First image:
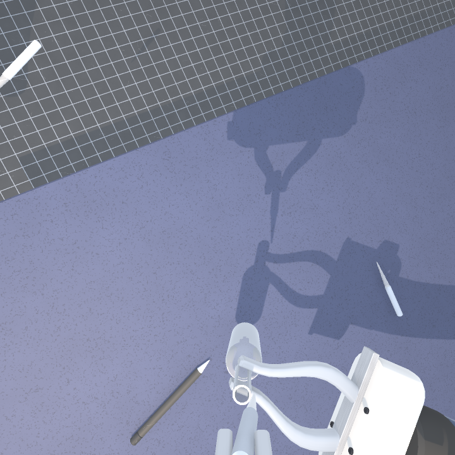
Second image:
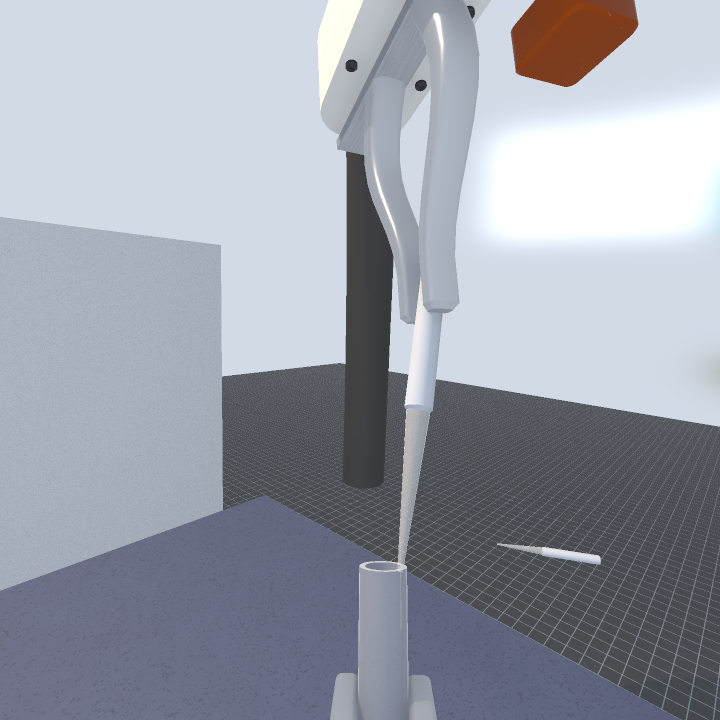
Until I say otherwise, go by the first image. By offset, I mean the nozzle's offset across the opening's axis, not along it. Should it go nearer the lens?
No

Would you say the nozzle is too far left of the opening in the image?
No

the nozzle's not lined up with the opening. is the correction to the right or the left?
to the left

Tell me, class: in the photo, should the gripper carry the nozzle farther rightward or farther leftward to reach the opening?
It should carry it farther leftward.

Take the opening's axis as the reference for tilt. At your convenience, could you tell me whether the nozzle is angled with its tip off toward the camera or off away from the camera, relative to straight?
Away

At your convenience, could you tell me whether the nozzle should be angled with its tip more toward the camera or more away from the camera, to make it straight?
Toward

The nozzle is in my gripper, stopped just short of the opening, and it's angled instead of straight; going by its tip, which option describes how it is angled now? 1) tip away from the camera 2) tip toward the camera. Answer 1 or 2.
1

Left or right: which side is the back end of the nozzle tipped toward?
Left

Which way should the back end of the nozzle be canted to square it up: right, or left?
It should be canted right.
